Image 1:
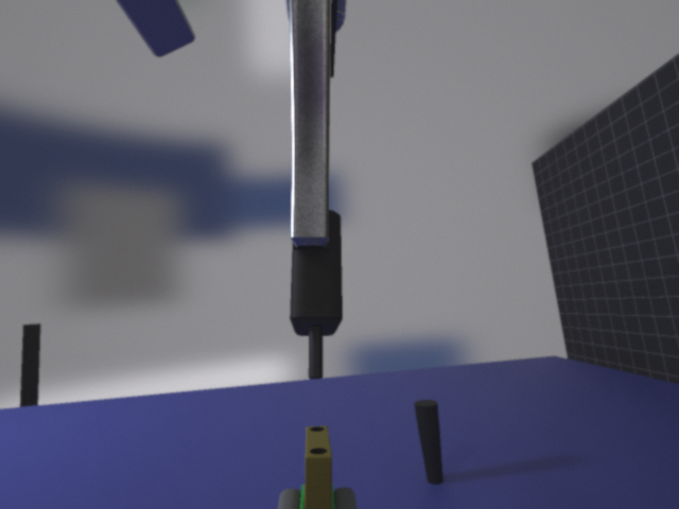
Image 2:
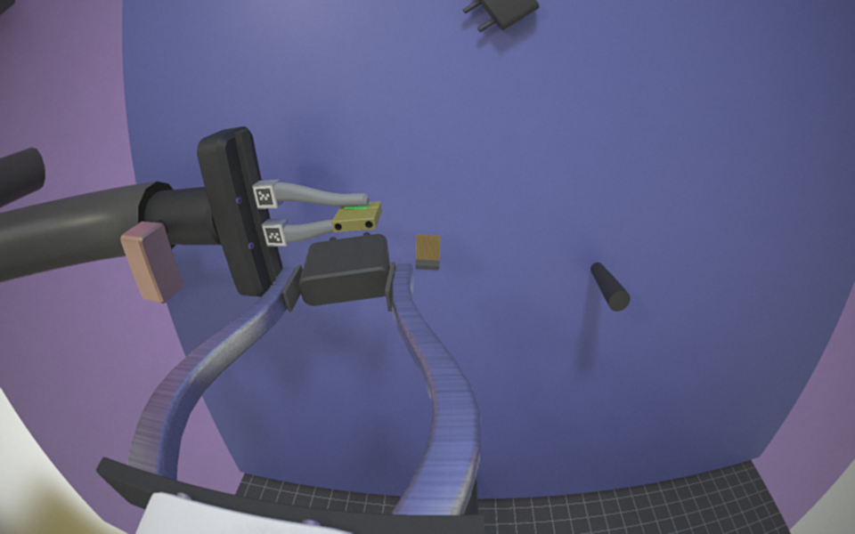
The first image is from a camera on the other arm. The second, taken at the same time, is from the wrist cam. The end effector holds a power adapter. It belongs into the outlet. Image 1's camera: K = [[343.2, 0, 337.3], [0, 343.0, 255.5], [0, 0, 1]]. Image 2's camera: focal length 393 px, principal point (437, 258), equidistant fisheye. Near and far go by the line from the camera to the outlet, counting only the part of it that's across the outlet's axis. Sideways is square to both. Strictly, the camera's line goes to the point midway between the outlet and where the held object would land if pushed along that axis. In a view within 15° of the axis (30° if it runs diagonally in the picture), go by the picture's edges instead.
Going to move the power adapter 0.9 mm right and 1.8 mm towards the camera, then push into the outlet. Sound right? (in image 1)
No. Swing the power adapter's rear end 10° towards the camera, pivoting on its tip. Then make that move, and slide it straight in.
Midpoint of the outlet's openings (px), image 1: (317, 439)
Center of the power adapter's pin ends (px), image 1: (315, 378)
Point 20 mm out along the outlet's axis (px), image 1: (318, 372)
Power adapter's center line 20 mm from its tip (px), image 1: (315, 317)
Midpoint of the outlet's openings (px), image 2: (353, 225)
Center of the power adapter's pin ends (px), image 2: (349, 237)
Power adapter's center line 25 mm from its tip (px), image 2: (347, 259)
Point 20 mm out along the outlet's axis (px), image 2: (346, 241)
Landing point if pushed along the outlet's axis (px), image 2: (356, 224)
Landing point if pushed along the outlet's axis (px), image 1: (314, 437)
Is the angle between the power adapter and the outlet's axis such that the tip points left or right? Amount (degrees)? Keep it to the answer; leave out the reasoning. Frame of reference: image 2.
8° left
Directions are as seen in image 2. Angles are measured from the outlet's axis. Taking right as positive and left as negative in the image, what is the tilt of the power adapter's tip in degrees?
-8°
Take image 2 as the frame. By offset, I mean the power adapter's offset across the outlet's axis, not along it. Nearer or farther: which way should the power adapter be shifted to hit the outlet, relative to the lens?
Farther
